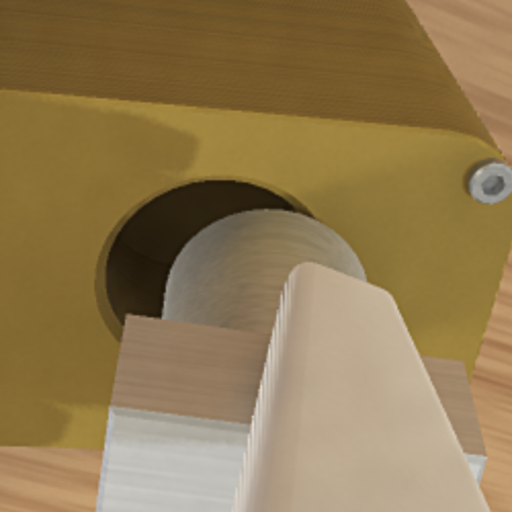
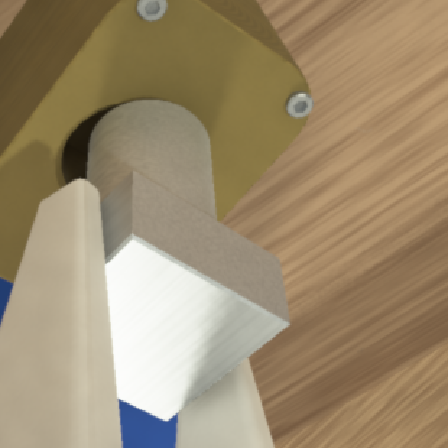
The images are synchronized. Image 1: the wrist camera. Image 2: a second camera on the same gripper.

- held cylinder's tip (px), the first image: (267, 301)
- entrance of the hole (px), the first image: (214, 280)
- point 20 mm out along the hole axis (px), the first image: (237, 383)
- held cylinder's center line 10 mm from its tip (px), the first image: (267, 345)
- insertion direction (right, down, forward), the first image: [-0.16, -0.53, 0.84]
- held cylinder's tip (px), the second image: (149, 150)
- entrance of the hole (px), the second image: (125, 164)
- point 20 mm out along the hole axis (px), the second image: (139, 222)
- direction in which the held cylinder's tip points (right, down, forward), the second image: [0.00, -0.64, 0.77]
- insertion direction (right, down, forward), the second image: [-0.15, -0.57, 0.81]
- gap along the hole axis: 2.2 mm
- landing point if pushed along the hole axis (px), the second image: (147, 144)
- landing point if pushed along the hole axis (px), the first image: (264, 291)

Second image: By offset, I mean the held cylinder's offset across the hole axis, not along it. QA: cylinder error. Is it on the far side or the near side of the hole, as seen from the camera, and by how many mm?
Near side, 3.1 mm

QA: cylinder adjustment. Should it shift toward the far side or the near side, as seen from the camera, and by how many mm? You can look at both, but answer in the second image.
Far side, 3.1 mm

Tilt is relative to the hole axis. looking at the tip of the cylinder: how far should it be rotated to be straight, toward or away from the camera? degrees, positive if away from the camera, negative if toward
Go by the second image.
+3°

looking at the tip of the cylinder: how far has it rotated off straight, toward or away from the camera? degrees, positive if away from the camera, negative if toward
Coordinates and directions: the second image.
-3°

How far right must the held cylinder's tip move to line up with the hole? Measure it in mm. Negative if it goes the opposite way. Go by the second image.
-5.4

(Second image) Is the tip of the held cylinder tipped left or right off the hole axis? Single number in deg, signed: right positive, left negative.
9

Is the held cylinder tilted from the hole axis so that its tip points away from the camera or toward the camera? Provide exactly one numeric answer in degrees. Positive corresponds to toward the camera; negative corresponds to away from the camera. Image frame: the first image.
-7
